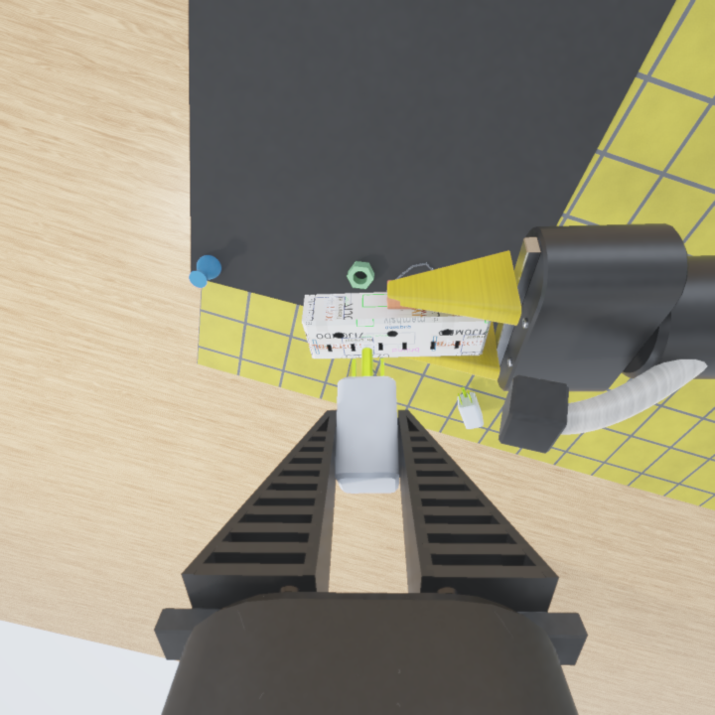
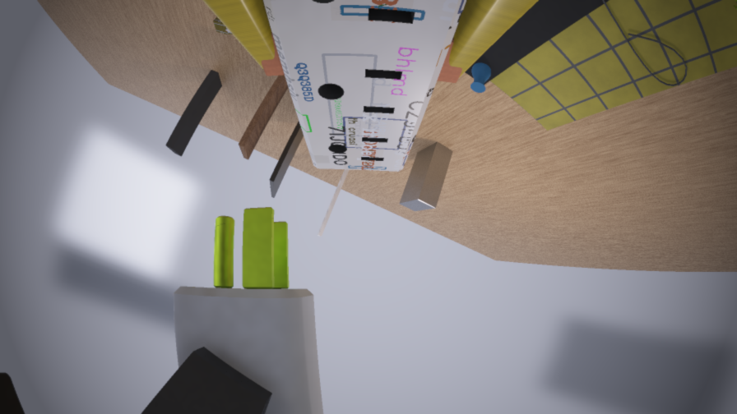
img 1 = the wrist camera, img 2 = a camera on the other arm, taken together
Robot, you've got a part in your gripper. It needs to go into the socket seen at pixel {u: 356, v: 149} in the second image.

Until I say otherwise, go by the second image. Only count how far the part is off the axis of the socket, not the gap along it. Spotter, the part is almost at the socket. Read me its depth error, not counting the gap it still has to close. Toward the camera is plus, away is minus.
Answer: +11.1 mm
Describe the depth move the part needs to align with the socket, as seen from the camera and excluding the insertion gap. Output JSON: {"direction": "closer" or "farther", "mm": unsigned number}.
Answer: {"direction": "farther", "mm": 11.1}
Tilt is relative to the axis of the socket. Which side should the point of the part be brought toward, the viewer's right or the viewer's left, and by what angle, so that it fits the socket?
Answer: The viewer's right, 5°
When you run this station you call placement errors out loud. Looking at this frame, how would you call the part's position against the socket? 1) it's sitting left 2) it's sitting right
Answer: 1
